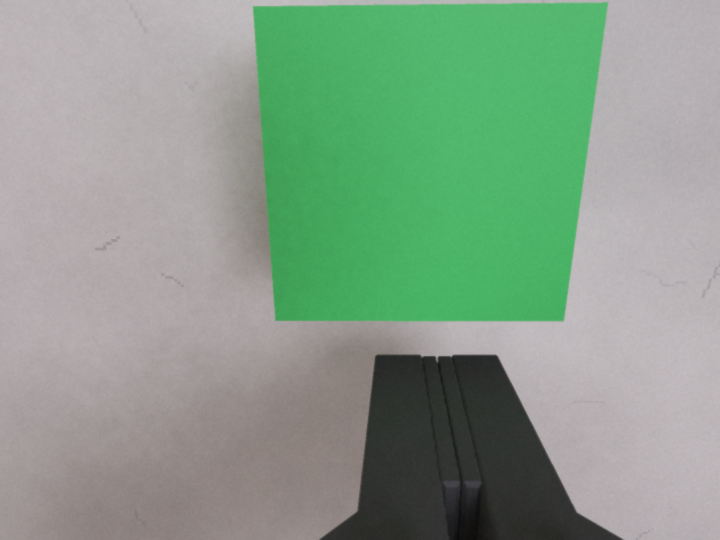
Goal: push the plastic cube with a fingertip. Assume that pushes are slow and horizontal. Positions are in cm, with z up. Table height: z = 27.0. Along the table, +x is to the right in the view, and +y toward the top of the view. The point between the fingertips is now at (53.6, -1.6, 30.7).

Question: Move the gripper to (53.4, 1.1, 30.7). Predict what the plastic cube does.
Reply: It slides along with almost no turn.

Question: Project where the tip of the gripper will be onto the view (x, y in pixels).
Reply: (426, 251)

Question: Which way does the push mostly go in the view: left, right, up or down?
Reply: up

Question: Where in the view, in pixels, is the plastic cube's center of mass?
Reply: (413, 150)

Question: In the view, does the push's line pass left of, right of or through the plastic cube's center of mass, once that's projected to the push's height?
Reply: Through it
